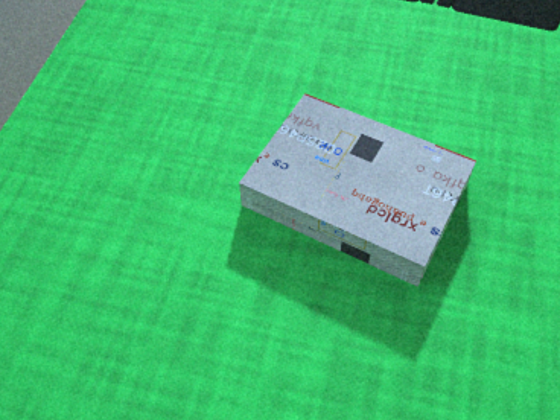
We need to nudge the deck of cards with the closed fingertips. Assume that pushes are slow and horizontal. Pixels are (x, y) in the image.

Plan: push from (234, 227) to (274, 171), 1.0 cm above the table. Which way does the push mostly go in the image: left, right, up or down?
up

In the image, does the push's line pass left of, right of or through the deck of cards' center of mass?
Left of it

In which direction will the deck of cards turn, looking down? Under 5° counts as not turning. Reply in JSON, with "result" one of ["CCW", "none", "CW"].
{"result": "CW"}
